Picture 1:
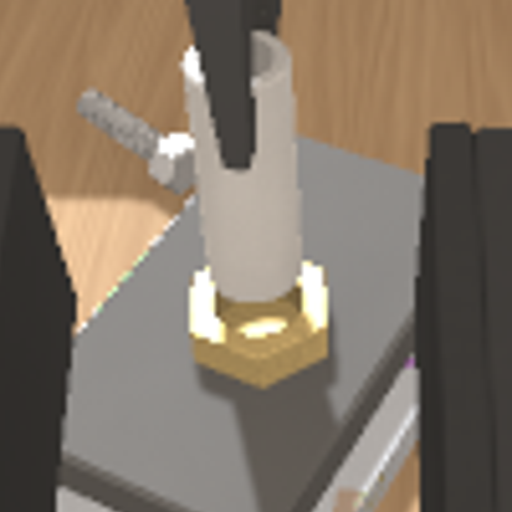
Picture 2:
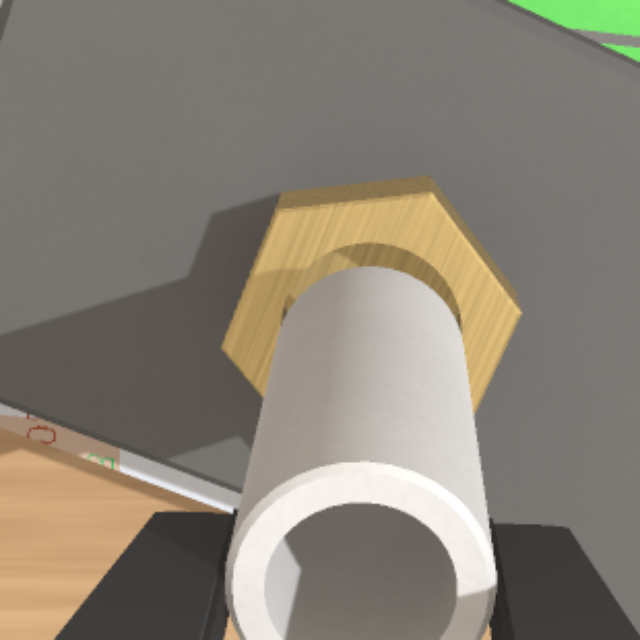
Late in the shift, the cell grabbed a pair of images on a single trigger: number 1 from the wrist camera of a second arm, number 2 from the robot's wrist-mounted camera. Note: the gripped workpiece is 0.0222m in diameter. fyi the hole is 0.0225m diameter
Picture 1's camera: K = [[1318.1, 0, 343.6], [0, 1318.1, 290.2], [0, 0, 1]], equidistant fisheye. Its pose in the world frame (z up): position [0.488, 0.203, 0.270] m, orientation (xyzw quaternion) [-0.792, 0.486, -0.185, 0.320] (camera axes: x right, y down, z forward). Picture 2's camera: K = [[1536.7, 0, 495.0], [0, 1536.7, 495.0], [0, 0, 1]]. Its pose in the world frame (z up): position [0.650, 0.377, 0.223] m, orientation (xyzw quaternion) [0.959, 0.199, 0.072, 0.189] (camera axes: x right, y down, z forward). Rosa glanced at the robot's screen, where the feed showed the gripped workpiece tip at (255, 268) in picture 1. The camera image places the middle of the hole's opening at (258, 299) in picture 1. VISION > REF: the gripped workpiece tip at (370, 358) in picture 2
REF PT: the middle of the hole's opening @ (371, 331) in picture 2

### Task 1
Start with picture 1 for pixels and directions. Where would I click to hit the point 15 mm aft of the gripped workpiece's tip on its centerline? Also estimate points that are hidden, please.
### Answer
(251, 222)

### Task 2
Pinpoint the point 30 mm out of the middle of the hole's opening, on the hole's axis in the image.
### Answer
(249, 209)

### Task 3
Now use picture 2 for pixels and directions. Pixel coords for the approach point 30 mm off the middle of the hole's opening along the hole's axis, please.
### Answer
(368, 413)

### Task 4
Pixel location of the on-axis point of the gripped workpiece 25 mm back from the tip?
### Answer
(367, 433)

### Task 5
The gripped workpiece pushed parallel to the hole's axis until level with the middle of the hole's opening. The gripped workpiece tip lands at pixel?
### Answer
(371, 331)

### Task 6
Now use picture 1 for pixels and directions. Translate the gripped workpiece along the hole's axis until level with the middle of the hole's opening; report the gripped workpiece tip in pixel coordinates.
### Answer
(258, 299)

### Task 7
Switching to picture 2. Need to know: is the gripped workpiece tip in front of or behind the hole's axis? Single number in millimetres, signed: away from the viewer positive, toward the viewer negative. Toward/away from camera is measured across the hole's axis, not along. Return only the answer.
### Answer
0.0

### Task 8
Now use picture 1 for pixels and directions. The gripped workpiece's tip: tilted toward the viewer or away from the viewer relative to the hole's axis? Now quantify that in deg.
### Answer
0 degrees
